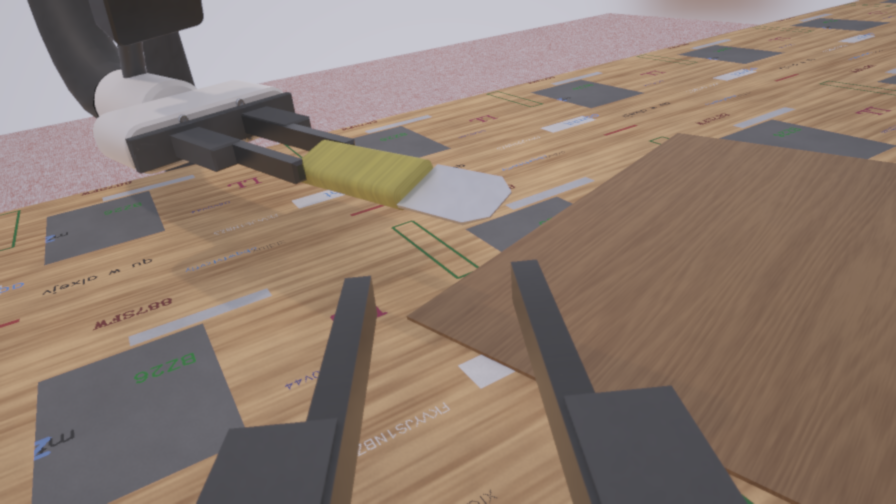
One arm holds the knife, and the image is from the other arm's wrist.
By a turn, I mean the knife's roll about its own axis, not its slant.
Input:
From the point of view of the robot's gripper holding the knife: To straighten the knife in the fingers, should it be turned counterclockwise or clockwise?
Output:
counterclockwise

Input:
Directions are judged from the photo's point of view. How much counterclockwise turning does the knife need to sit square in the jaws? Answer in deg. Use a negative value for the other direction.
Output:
-18

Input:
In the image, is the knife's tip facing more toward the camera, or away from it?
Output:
toward
